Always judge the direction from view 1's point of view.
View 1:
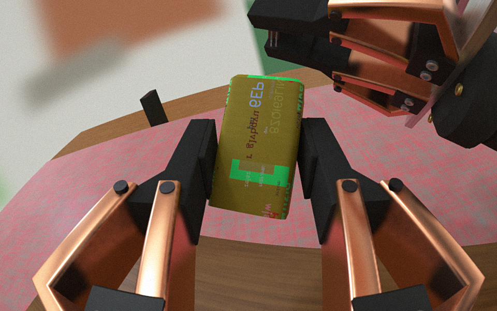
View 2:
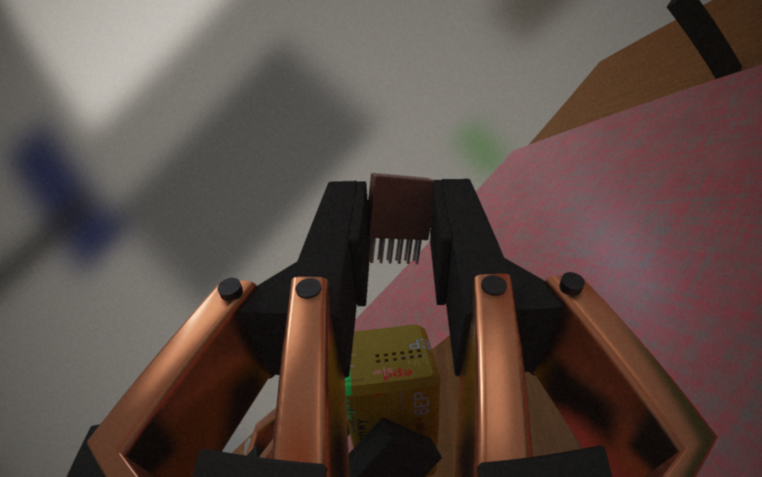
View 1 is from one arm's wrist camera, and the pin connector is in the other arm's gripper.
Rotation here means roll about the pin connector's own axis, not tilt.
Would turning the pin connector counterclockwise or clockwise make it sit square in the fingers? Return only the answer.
counterclockwise
